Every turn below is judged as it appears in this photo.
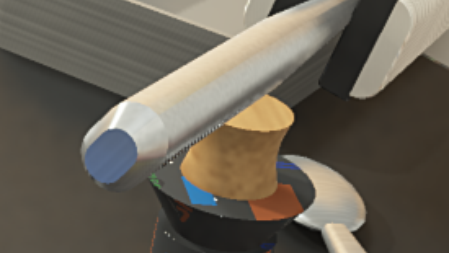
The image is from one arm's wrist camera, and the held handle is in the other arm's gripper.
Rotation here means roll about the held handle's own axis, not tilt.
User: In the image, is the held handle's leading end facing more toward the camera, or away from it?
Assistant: toward
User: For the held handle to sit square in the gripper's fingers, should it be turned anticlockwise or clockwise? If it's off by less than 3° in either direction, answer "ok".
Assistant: anticlockwise
